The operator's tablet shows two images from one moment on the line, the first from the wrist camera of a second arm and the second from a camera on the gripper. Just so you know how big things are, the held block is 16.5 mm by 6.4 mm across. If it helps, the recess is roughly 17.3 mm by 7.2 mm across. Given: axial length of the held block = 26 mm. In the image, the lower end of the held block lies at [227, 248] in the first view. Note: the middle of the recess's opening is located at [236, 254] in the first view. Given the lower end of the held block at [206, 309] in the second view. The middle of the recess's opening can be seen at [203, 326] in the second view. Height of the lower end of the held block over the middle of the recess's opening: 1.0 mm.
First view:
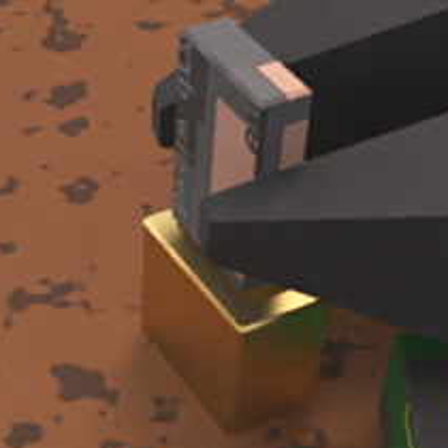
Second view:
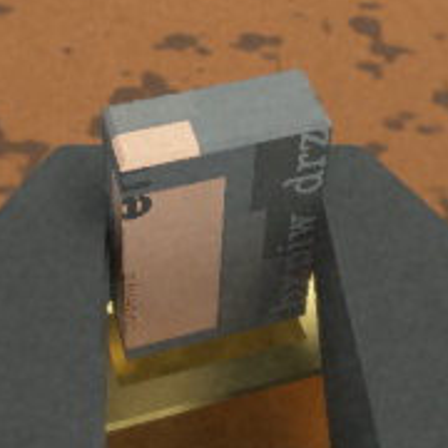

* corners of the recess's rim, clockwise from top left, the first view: [175, 223], [224, 207], [299, 287], [248, 306]
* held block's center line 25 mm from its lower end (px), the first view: [244, 62]
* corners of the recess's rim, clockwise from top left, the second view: [100, 314], [279, 271], [307, 339], [119, 387]
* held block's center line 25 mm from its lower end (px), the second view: [215, 118]
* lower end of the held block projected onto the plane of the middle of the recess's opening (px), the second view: [205, 315]
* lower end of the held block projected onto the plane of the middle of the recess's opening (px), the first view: [227, 254]
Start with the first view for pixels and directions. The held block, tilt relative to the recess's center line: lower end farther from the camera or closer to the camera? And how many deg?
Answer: 0°
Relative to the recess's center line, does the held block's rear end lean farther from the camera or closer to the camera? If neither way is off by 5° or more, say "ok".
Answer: ok
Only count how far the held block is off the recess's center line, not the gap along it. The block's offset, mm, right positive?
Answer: -1.1 mm
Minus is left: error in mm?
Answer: -1.1 mm
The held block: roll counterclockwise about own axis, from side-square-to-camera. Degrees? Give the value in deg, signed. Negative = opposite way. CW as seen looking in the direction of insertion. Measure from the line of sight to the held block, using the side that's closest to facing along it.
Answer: +35
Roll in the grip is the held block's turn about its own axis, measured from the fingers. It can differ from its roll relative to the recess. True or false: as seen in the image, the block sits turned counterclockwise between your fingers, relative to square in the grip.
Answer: True
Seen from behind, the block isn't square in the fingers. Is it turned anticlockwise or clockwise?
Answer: anticlockwise
